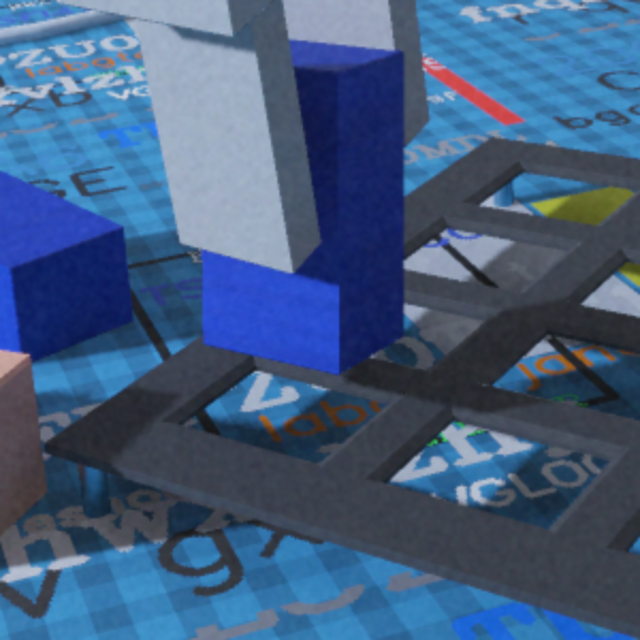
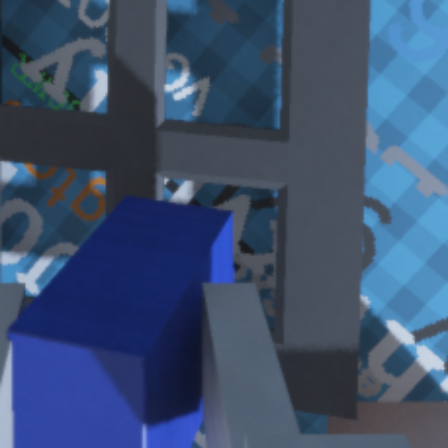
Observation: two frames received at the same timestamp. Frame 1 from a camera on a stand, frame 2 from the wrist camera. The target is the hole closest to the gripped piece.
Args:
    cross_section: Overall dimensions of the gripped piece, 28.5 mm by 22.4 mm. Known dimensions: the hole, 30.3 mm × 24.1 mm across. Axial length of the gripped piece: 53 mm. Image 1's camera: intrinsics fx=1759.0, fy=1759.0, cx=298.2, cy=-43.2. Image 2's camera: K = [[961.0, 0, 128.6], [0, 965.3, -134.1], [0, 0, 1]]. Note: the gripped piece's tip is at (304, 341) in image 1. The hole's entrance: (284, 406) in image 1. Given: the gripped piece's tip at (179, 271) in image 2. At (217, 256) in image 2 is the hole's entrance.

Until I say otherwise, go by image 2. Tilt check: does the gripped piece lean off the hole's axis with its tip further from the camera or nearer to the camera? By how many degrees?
2.5° nearer

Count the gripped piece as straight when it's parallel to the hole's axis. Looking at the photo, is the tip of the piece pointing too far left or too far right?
It's pointing too far right.

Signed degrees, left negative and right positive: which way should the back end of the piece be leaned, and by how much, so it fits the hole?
+7.3°

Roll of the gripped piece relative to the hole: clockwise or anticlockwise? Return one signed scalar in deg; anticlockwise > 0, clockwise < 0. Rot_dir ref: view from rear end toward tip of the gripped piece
1.3

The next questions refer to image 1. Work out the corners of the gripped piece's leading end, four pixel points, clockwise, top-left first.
(203, 345), (273, 310), (404, 337), (339, 376)

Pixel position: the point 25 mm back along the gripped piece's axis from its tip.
(303, 205)

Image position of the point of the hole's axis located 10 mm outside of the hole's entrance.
(280, 355)

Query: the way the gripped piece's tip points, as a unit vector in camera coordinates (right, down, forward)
[0.01, 0.99, 0.13]

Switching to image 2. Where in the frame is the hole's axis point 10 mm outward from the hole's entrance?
(211, 279)

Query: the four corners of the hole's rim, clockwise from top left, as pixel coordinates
(162, 179), (277, 191), (273, 333), (159, 318)

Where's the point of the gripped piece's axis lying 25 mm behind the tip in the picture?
(137, 338)

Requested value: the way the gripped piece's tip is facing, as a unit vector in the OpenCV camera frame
[0.35, -0.07, 0.93]

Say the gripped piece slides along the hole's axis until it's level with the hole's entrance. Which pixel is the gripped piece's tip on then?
(187, 248)

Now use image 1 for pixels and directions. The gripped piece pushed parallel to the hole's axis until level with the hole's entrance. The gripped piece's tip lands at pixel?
(308, 392)

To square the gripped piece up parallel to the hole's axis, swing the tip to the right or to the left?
right

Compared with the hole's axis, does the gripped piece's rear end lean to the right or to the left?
right

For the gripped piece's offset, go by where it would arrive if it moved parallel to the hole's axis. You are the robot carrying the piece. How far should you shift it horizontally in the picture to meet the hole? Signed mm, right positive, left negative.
-4.5 mm
